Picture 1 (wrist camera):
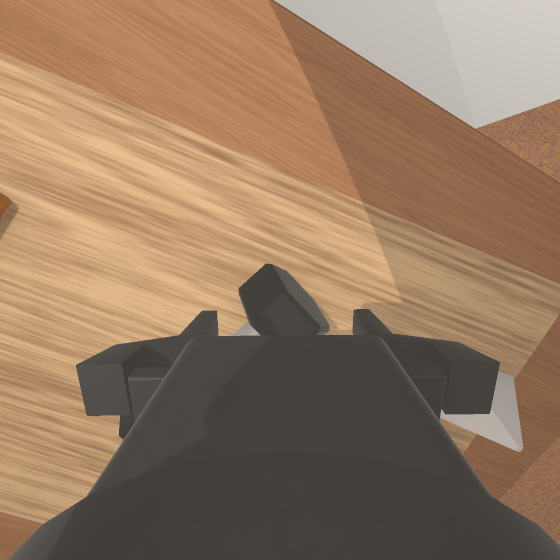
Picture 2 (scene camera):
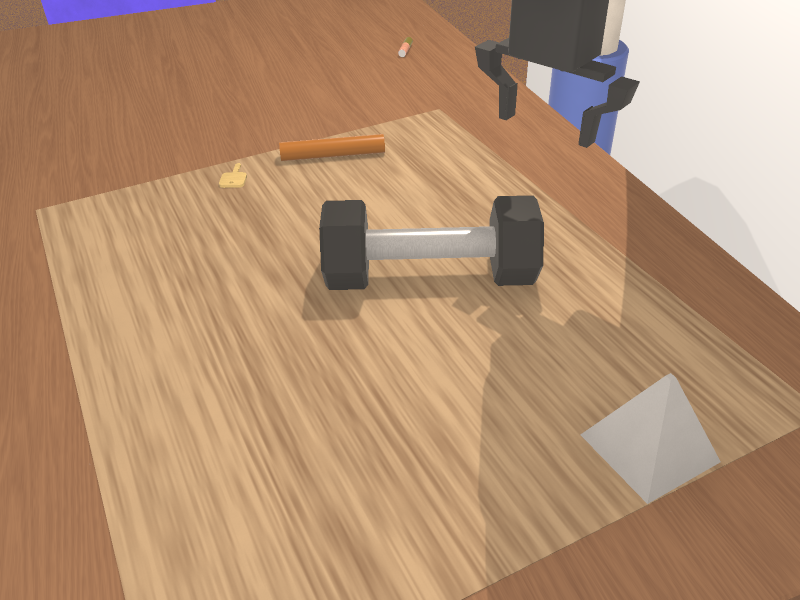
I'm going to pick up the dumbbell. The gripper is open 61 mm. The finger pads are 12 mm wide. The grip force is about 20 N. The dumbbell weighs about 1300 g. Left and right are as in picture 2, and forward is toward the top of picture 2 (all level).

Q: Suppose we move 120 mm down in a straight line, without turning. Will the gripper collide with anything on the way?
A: Yes
